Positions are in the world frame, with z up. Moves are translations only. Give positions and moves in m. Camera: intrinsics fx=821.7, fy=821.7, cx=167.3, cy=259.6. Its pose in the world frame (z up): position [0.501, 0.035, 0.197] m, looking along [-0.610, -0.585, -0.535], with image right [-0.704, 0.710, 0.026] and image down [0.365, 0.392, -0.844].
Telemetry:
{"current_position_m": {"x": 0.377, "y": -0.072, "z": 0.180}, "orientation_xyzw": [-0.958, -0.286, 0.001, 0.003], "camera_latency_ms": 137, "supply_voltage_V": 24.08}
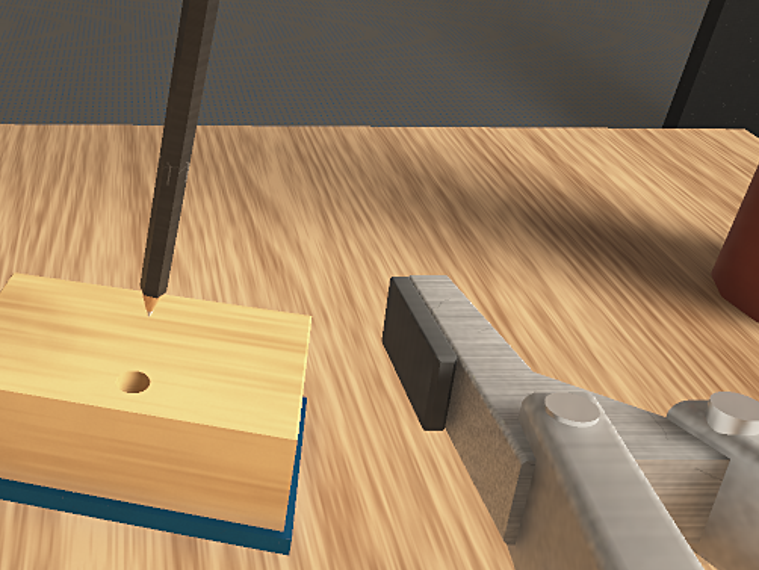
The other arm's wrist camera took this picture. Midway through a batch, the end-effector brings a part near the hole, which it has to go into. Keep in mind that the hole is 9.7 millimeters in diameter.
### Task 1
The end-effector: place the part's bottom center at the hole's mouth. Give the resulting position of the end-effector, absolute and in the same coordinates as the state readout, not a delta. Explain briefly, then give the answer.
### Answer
Now at {"x": 0.377, "y": -0.072, "z": 0.180}
Move by {"x": 0.006, "y": 0.000, "z": -0.020}
x: 0.377 + 0.006 = 0.383
y: -0.072 + 0.000 = -0.072
z: 0.180 - 0.020 = 0.160
So: {"x": 0.383, "y": -0.072, "z": 0.160}
